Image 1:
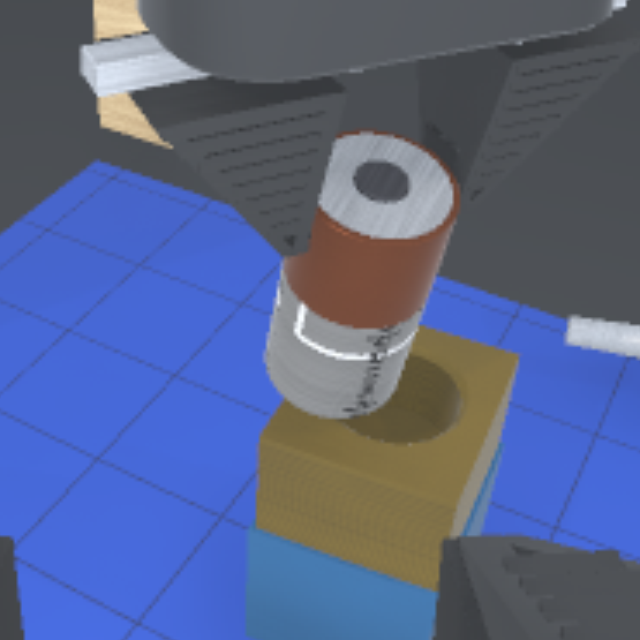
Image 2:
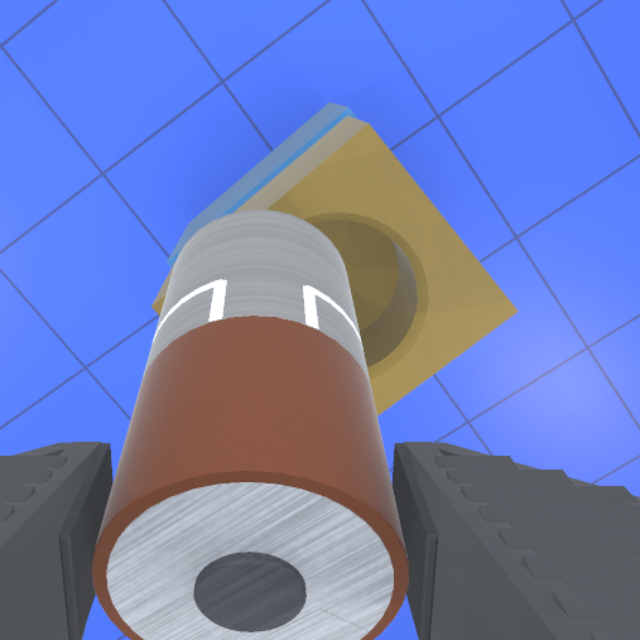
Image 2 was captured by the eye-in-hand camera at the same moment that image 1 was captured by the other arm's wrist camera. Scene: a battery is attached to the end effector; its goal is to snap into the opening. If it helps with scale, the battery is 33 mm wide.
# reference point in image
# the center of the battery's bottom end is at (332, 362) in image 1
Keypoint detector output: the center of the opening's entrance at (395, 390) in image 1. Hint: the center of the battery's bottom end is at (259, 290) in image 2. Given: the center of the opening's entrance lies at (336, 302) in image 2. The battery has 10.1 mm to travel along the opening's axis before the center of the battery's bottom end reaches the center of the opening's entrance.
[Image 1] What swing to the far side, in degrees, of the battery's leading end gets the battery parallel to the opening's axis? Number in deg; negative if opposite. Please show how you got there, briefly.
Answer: If it were straight, the battery would be seen about 48° from end-on
It's seen about 37° from end-on
Its rear end leans 48 - 37 = 11° to the near side, so its leading end points to the far side
Answer: -11

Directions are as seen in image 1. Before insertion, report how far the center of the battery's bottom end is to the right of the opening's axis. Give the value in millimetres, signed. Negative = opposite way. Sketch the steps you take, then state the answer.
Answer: Leading end at (332, 362), opening at (395, 390)
Gap along the axis ≈ 10.1 mm
Pushed straight in, it lands at (329, 392)
Its miss has a component of 65.2 px left
Scale that way ≈ 4.01 px/mm
Offset = 65.2 / 4.01 = 16.3 mm
Answer: -16.3

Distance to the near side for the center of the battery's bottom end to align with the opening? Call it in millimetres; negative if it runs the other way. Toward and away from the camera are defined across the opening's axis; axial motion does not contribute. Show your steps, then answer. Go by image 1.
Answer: Image 1: leading end at (332, 362), opening at (395, 390)
Image 2: leading end at (259, 290), opening at (336, 302)
Let g be the gap along the axis, d the offset away from image 1's camera, and s the offset to the right in image 1
s ≈ -16.2 mm
In image 1 it looks 4.4 mm out along the axis: 0.73 g + 0.68 d + 0.03 s = 4.4
In image 2 it looks -6.5 mm out along the axis: 0.34 g - 0.58 d + 0.74 s = -6.5
Solving: g = 10.0 mm, d = -3.6 mm
Answer: -3.6

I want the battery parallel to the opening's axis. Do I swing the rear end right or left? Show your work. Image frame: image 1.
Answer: Leading end at (332, 362)
50 mm back along its center line: (371, 221)
If it were straight, that would be at (347, 189)
The difference has a component of 27.6 px right
At about 4.73 px/mm, that's 27.6 / 4.73 = 5.8 mm
Its rear end leans asin(5.8 / 50) = 7° that way, so its leading end points left
Answer: left
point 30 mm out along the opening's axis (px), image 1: (409, 296)
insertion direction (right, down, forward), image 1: [-0.02, 0.81, 0.59]
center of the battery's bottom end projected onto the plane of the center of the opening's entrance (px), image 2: (260, 275)
